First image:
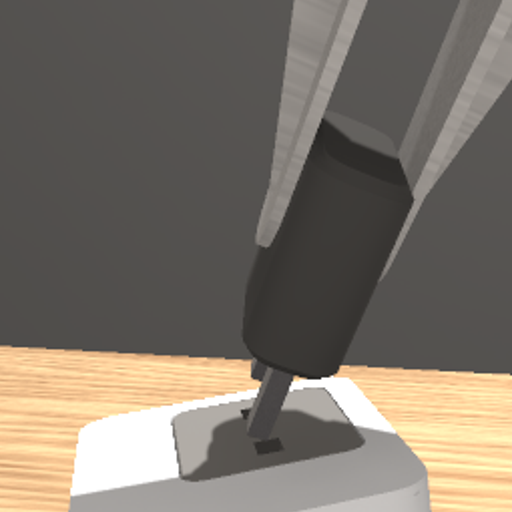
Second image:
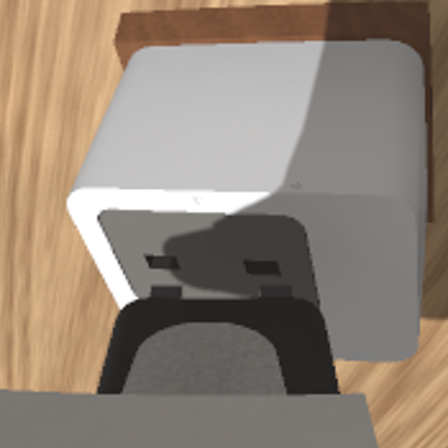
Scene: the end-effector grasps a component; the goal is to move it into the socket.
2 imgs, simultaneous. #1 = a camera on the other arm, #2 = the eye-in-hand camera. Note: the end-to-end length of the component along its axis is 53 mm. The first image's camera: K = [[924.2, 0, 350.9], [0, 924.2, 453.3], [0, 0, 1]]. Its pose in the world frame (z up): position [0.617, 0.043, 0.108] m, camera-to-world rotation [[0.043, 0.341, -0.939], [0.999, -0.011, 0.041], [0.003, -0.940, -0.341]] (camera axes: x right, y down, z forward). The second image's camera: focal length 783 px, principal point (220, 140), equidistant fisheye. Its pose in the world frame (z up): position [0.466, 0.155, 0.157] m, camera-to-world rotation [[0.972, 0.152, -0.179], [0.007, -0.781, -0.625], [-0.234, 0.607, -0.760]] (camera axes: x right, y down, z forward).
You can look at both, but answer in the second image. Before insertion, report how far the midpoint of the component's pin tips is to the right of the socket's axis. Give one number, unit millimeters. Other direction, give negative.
3.5
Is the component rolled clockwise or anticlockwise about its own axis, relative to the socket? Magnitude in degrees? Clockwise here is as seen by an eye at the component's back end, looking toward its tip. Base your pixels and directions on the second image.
8° clockwise
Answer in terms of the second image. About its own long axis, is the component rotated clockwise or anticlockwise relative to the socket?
clockwise
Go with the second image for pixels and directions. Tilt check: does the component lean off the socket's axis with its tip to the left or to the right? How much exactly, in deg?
6° left
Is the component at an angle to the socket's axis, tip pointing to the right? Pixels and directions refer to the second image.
no
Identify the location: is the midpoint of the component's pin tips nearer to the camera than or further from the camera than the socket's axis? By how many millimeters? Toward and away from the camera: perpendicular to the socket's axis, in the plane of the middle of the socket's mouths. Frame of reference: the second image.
1.4 mm nearer
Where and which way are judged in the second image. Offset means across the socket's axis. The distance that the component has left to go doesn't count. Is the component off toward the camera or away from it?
toward
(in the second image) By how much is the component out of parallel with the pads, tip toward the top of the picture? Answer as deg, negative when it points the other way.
0
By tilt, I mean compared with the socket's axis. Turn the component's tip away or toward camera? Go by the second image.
toward
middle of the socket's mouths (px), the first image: (260, 428)
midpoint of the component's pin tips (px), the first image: (258, 401)
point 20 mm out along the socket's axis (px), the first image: (244, 332)
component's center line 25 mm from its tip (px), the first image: (303, 289)
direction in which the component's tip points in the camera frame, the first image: [-0.38, 0.79, 0.48]
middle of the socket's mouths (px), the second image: (211, 265)
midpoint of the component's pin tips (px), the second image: (221, 293)
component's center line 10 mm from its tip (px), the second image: (220, 317)
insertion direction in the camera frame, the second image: [0.21, -0.70, 0.68]
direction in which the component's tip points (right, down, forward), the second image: [0.01, -0.29, 0.96]
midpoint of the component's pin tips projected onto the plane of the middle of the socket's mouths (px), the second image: (228, 266)
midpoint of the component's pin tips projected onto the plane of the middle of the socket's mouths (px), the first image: (263, 434)
